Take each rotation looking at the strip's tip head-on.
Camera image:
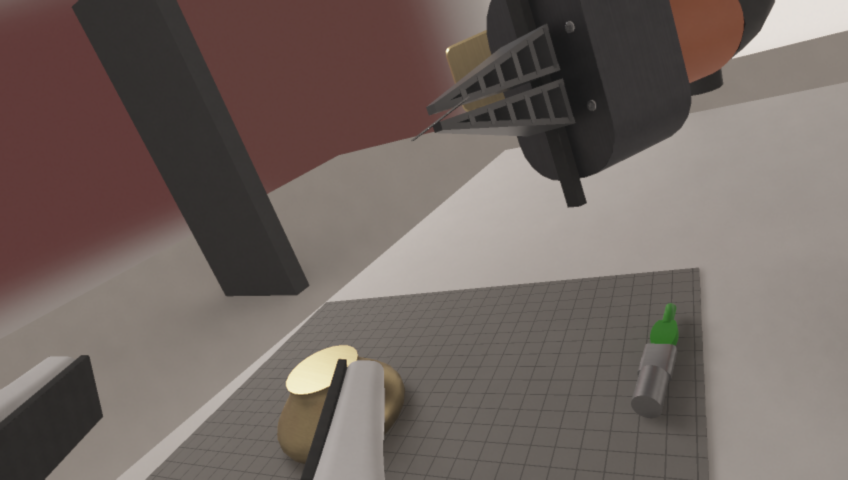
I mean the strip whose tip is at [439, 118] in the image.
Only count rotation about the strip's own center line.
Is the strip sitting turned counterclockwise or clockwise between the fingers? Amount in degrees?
17.5° counterclockwise

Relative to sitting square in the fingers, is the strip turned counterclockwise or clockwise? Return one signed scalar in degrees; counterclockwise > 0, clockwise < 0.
17.5
